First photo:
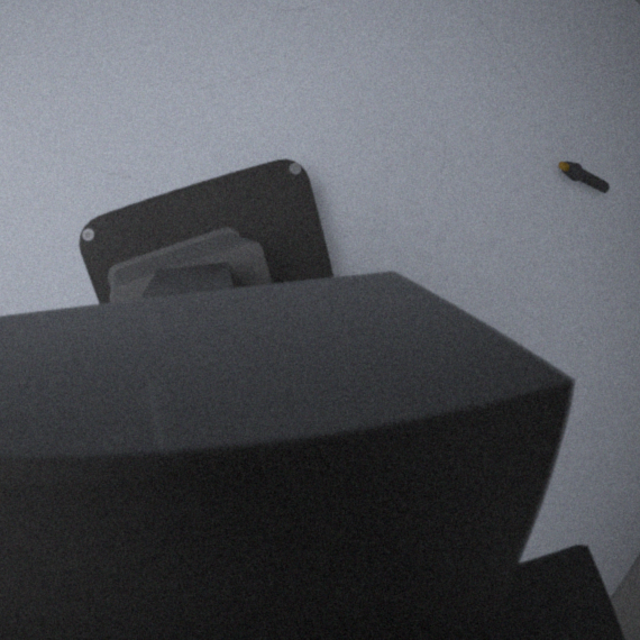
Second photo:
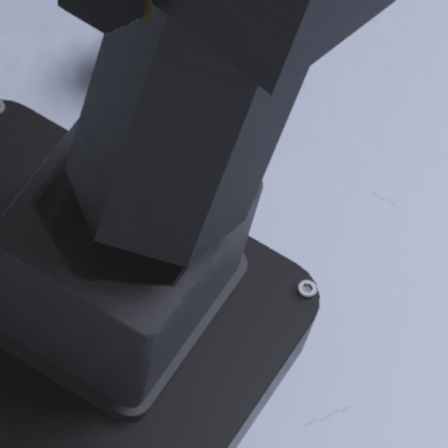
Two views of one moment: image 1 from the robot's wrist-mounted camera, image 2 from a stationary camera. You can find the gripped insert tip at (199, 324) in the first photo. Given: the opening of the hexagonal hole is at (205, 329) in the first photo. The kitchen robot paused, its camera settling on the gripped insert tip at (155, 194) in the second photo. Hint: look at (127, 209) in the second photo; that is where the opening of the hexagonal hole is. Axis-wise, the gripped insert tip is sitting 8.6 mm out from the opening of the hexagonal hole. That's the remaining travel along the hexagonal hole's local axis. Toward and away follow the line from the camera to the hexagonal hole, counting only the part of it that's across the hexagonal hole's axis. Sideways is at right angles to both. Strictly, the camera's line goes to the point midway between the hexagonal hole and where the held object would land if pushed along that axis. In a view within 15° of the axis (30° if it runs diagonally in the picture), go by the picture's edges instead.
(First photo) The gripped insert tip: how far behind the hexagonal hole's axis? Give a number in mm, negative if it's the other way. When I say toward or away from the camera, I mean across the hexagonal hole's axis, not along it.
-5.2
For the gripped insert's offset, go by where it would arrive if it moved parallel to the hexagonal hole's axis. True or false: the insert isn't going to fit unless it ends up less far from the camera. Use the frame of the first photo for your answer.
False
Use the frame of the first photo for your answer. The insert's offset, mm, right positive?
-0.7 mm
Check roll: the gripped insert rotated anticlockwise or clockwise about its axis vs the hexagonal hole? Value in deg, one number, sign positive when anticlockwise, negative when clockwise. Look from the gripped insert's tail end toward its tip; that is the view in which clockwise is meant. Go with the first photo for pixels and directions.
-10
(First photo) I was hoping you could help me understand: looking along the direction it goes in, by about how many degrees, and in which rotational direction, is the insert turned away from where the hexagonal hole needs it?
10° clockwise
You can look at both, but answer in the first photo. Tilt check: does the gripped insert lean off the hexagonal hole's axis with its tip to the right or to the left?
Right
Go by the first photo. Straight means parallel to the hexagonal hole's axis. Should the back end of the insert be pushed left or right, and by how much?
Right, 11°
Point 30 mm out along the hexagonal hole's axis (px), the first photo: (226, 363)
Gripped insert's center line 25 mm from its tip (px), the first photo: (197, 357)
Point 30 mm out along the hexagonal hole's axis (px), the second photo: (141, 134)
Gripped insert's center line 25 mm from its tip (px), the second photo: (182, 117)
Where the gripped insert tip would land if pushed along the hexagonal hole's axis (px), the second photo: (150, 214)
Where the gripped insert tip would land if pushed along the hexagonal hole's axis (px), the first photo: (195, 317)
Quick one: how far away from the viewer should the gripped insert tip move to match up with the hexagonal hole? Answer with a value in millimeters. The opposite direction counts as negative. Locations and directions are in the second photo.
0.2
